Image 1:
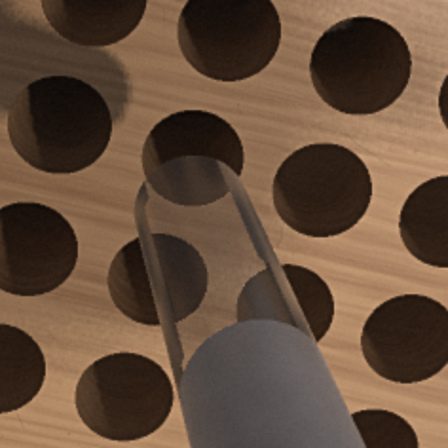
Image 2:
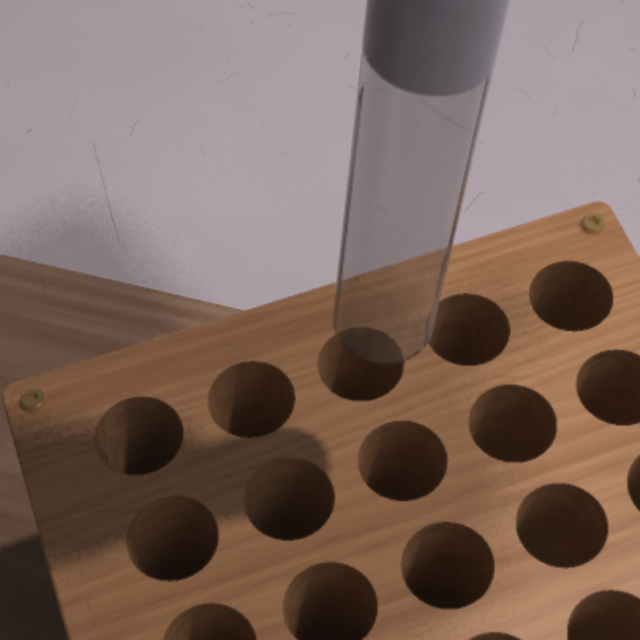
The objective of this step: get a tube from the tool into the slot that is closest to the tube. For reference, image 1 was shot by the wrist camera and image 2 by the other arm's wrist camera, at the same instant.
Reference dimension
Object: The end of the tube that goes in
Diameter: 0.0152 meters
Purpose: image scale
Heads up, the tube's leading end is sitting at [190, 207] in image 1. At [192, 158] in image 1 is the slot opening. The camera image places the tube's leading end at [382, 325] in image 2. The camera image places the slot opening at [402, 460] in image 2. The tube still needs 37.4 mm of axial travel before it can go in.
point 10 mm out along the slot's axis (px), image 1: [193, 179]
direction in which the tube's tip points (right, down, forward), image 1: [-0.21, -0.26, 0.94]
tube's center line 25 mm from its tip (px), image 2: [401, 214]
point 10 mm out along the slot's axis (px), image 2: [404, 434]
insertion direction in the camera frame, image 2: [0.01, 0.43, 0.90]
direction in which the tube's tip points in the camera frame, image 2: [-0.08, 0.49, 0.87]
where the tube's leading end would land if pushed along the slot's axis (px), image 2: [380, 438]
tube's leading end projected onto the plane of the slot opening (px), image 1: [188, 122]
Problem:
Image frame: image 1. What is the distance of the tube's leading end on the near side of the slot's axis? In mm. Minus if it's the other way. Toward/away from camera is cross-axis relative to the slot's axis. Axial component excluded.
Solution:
6
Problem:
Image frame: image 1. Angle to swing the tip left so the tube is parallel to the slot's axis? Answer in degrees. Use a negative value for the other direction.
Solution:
-7
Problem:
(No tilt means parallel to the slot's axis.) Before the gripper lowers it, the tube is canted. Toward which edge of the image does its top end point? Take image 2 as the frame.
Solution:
Right
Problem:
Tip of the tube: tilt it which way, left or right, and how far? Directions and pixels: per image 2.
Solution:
5° to the right
